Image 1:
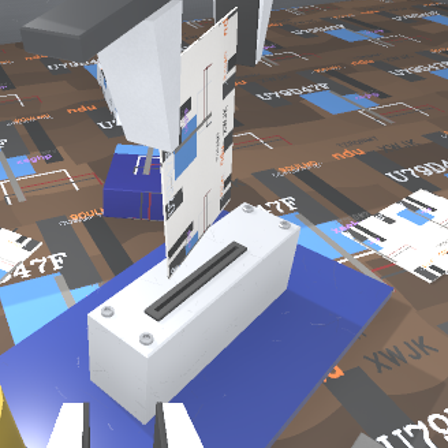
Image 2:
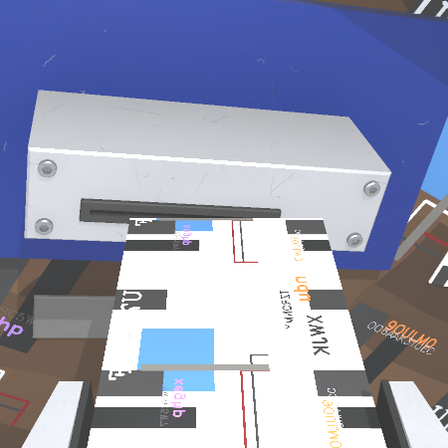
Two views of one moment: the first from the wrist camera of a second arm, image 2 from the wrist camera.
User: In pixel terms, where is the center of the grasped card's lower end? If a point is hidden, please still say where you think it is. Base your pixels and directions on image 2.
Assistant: (226, 218)
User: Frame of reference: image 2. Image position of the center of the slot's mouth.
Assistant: (183, 216)
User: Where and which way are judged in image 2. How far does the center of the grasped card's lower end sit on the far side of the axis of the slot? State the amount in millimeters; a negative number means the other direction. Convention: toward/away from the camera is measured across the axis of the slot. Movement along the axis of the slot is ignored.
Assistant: -3.5
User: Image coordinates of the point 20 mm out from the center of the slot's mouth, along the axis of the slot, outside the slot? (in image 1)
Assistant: (203, 237)
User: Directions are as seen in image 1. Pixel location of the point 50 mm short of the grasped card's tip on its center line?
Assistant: (200, 135)
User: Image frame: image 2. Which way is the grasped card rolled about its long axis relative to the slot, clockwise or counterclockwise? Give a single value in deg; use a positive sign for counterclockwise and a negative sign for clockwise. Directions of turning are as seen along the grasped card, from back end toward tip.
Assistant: +9
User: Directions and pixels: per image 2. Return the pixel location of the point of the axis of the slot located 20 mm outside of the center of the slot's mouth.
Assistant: (191, 259)
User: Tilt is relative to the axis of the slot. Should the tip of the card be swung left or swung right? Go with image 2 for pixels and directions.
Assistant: It should be swung left.
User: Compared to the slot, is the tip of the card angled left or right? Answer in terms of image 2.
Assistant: Right.
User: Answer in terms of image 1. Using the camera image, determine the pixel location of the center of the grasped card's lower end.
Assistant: (201, 236)
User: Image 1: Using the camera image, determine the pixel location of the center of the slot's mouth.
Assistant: (199, 276)
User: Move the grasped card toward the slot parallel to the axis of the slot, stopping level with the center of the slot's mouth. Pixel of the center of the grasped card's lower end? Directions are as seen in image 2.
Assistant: (219, 197)
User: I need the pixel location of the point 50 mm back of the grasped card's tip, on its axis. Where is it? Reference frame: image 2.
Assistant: (232, 351)
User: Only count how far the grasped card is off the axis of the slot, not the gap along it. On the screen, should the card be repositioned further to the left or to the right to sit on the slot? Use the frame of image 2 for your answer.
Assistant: It should be repositioned further to the left.
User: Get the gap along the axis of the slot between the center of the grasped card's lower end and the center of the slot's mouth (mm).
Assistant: 11.0 mm
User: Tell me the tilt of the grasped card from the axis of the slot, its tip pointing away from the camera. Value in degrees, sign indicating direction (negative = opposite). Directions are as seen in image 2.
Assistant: +3
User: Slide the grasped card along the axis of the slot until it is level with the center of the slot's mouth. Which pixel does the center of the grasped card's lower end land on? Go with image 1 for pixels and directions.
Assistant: (198, 257)
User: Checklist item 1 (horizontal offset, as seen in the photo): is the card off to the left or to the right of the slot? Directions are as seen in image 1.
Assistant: Left
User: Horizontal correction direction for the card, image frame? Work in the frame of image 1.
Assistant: right
